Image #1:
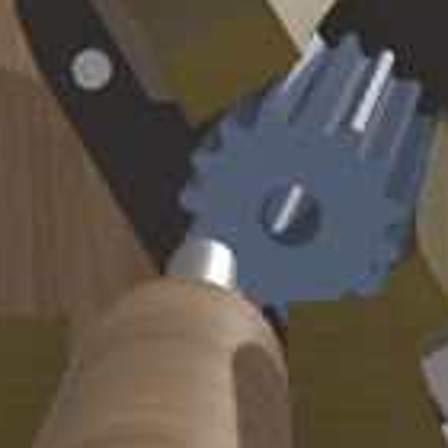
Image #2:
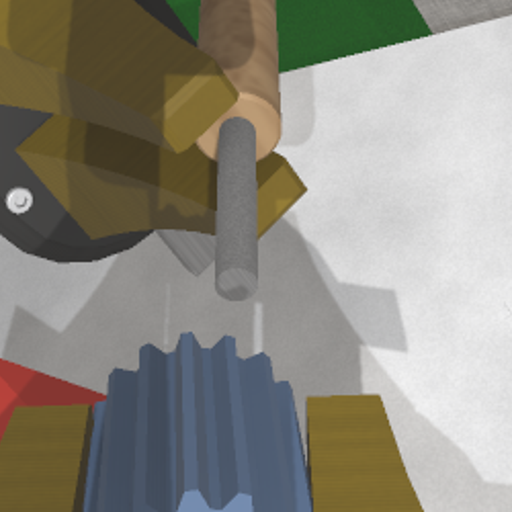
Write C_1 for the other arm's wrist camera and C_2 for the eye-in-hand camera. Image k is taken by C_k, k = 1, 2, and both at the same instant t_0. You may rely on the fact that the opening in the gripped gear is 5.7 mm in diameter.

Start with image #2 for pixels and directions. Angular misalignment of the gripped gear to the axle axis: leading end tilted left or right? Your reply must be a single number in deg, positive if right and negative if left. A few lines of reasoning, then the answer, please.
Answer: Leading end at (195, 424)
10 mm back along its center line: (198, 488)
If it were straight, that would be at (191, 510)
The difference has a component of 5.8 px right
At about 11.05 px/mm, that's 5.8 / 11.05 = 0.5 mm
Its back end leans asin(0.5 / 10) = 3° that way, so its leading end points left
Answer: -3

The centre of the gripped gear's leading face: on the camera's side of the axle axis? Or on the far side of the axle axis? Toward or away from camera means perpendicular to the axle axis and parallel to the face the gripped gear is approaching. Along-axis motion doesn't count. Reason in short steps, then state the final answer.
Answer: Leading end at (195, 424), axle at (236, 284)
Gap along the axis ≈ 25.8 mm
Pushed straight on, it lands at (202, 249)
Its miss has a component of 34.8 px towards the camera
Scale that way ≈ 6.47 px/mm
Offset = 34.8 / 6.47 = 5.4 mm
Answer: Camera's side

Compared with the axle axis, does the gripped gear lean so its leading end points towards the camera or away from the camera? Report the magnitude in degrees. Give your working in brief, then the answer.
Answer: If it were straight, the gripped gear would be seen about 49° from end-on
It's seen about 34° from end-on
Its back end leans 49 - 34 = 15° towards the camera, so its leading end points away from the camera
Answer: Away, 15°

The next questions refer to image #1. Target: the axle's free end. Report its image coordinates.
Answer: (202, 274)

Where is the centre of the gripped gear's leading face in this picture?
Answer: (290, 216)

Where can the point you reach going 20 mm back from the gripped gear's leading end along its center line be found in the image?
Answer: (326, 142)

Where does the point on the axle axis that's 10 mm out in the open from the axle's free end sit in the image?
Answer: (207, 248)

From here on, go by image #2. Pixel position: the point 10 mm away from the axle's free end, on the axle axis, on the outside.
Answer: (236, 346)

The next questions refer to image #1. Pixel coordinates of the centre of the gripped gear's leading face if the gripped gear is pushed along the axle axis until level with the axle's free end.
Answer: (292, 277)
